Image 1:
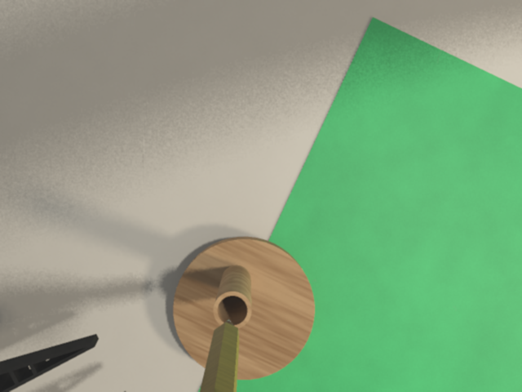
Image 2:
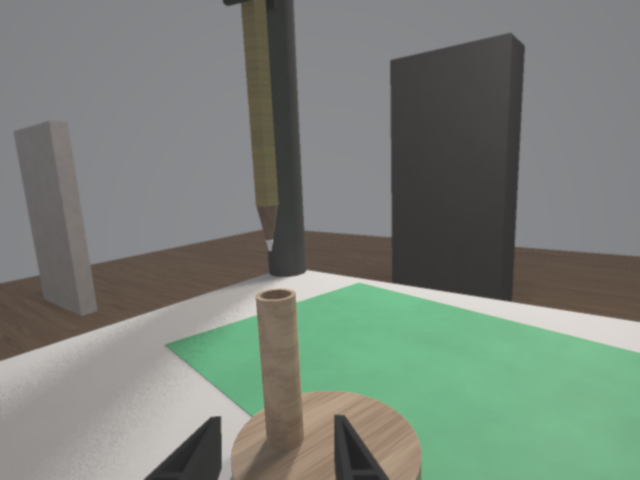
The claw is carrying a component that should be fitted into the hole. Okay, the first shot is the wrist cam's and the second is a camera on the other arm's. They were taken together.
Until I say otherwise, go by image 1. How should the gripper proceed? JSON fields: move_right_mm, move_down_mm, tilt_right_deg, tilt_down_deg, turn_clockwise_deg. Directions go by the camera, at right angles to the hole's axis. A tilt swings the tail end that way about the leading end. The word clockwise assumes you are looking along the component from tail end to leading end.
{"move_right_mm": 0.9, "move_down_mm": 0.8, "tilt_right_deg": 0, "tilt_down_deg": 0, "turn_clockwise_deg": 0}
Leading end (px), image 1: (228, 321)
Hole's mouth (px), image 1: (232, 310)
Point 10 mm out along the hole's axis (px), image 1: (231, 316)
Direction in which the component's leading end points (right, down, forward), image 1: [-0.02, -0.03, 1.00]
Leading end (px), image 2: (270, 250)
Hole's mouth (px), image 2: (275, 294)
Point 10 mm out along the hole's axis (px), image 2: (274, 273)
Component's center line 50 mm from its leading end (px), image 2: (262, 134)
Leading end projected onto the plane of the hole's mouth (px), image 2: (273, 294)
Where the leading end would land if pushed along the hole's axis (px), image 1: (230, 308)
